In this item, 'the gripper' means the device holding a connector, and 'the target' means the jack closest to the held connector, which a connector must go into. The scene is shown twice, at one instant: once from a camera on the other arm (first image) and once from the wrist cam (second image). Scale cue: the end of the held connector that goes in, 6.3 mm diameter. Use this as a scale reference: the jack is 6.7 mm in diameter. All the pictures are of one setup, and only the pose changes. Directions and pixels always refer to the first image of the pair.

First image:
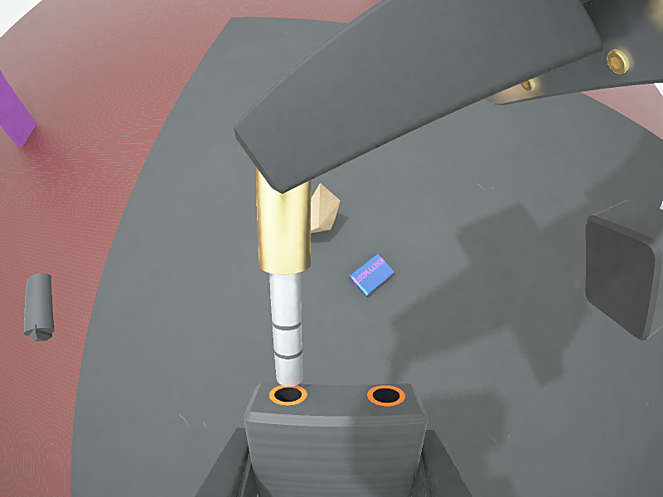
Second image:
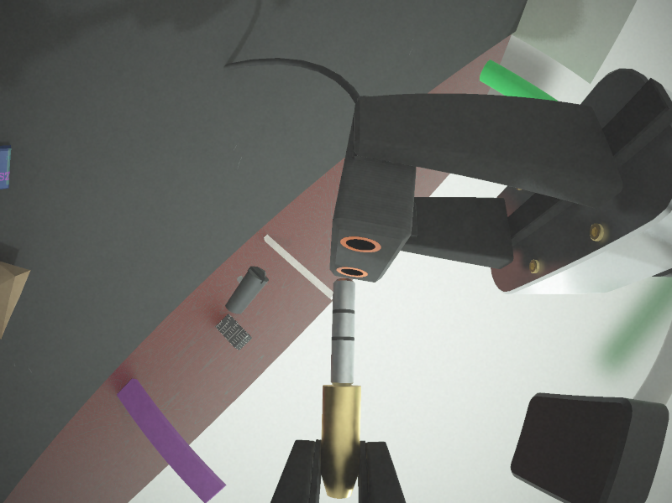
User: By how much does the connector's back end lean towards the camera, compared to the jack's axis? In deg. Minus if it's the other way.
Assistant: 8
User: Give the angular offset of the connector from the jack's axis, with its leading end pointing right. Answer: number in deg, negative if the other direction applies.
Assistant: 0
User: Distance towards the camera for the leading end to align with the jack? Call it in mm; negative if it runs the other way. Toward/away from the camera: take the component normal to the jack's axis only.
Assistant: 2

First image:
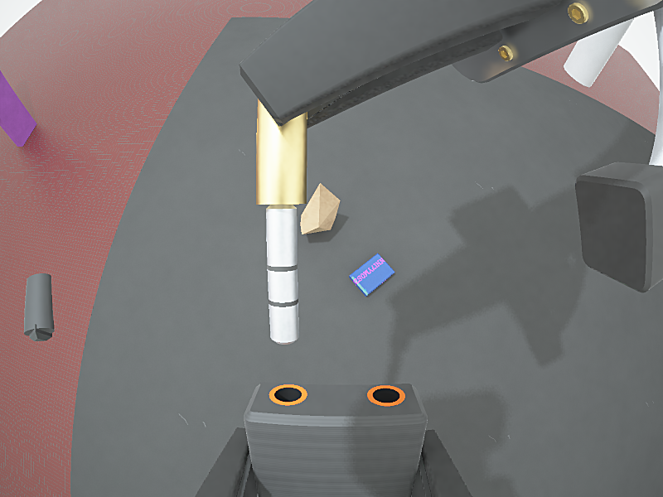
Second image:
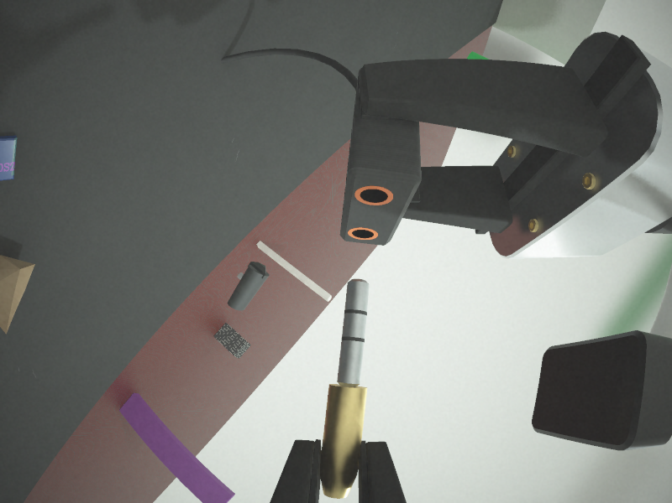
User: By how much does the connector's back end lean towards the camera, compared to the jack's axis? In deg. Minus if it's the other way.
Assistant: 0
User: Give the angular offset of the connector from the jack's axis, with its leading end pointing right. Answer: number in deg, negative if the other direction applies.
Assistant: 0
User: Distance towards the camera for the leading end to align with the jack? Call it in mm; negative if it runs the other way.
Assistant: 0

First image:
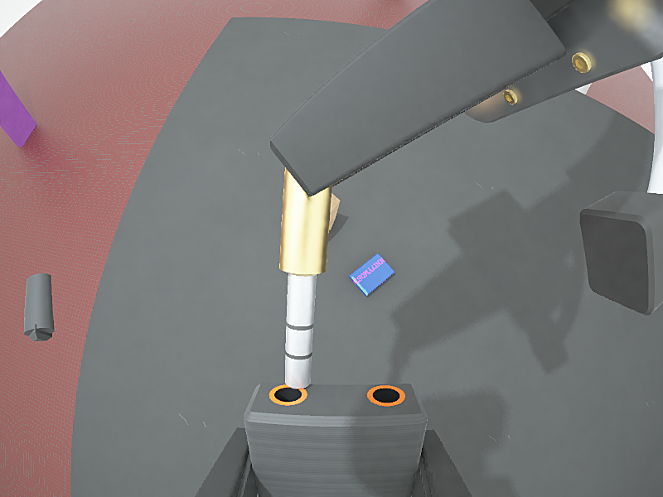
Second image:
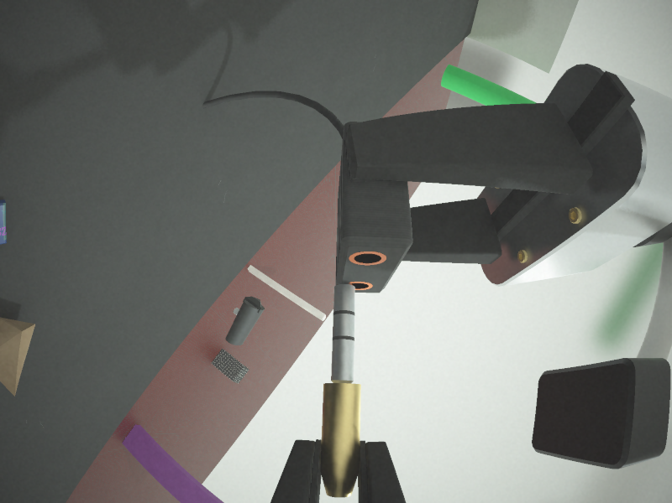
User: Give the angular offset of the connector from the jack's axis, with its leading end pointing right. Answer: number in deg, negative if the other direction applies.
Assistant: -4
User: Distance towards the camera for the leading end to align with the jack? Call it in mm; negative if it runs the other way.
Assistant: 4

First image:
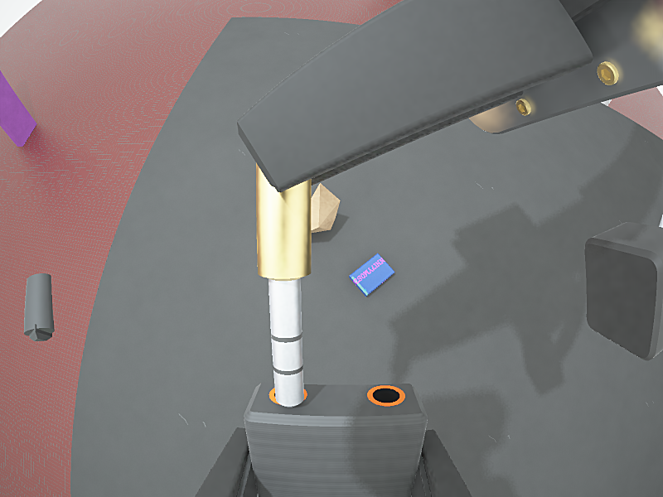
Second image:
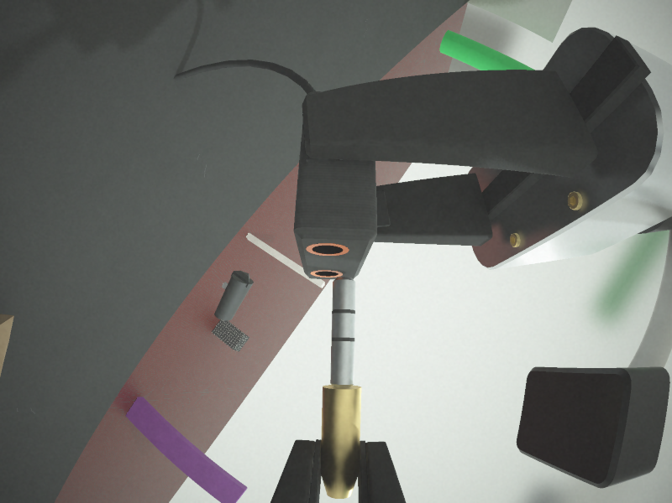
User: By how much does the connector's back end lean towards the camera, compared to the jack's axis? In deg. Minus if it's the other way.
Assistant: 0
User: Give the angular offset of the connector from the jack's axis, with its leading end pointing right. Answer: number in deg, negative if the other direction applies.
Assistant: 0
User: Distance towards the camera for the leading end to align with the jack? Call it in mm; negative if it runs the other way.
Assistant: -5

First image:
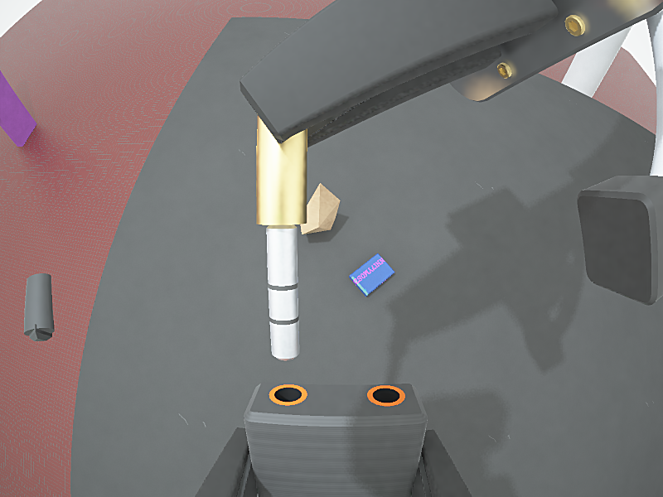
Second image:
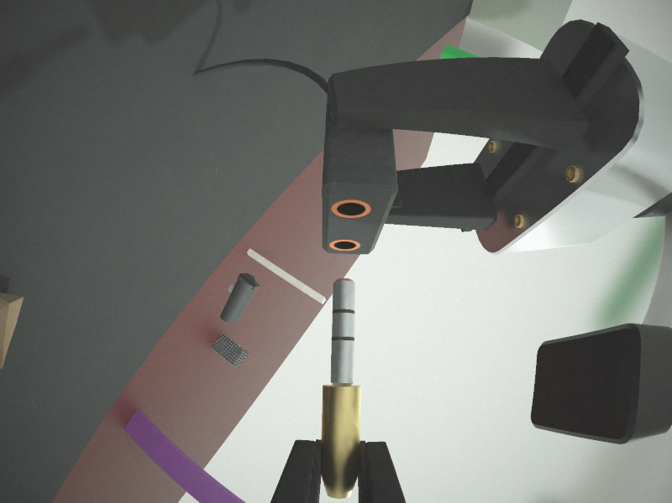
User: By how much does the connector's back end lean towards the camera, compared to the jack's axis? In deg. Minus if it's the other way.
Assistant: 0
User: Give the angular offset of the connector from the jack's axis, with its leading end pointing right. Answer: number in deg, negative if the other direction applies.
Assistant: 0
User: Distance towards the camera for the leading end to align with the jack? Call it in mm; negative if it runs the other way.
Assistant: 0

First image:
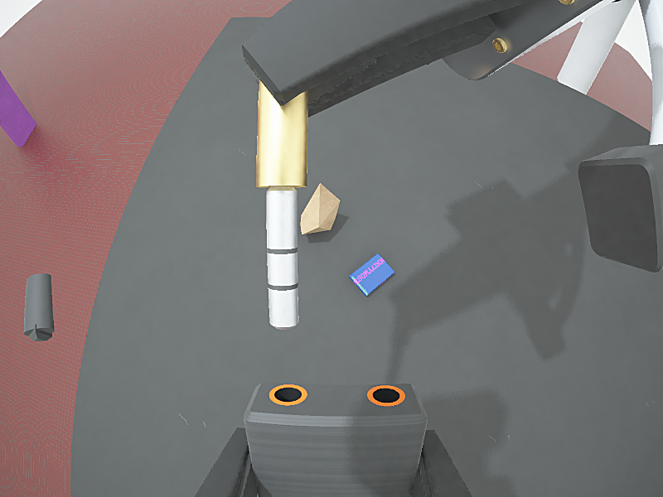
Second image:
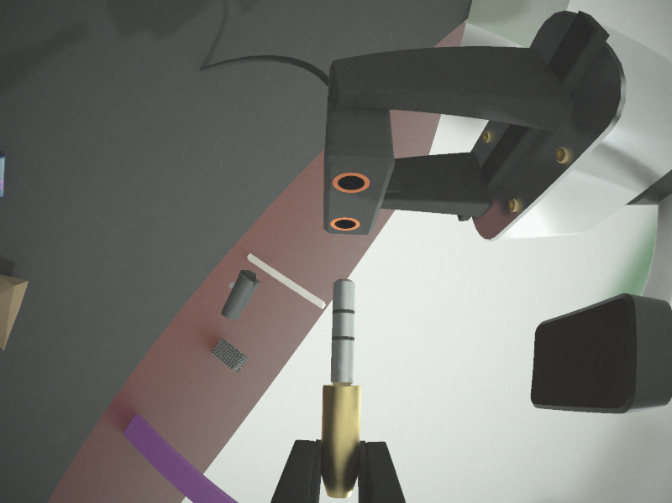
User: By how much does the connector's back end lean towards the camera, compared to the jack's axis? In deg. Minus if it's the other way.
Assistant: 0
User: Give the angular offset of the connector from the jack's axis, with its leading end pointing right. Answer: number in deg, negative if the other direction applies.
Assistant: 0
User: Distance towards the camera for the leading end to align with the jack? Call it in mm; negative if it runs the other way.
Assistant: 0
